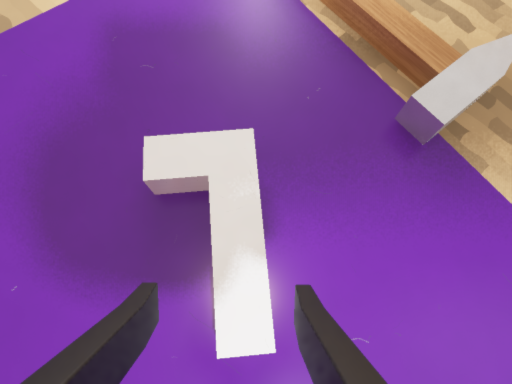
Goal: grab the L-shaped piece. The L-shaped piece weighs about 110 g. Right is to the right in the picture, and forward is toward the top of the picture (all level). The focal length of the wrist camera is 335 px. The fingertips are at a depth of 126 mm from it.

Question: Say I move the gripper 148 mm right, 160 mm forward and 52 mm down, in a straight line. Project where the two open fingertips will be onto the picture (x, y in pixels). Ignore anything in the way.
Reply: (419, 57) and (493, 58)

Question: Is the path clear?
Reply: No.
